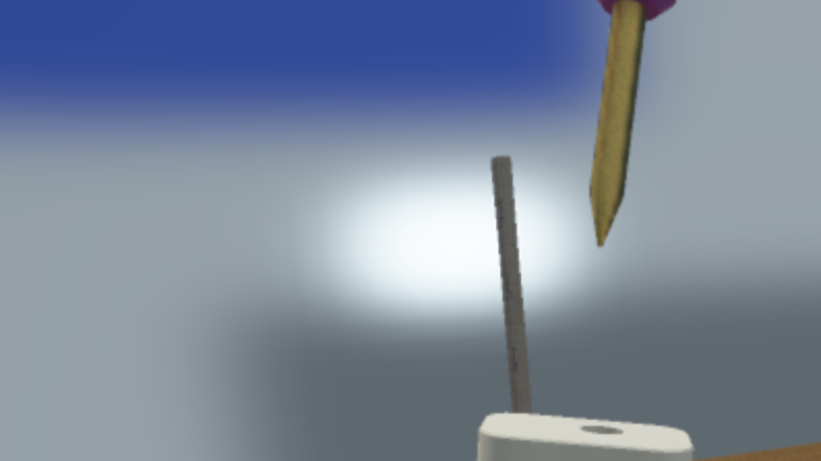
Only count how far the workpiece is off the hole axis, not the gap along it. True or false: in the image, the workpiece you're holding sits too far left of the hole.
True
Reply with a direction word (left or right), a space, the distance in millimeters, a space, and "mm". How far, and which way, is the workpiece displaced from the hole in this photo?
left 2.1 mm
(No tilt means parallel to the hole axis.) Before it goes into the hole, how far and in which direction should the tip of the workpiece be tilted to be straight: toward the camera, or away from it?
15° away from the camera
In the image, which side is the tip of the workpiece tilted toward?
Left
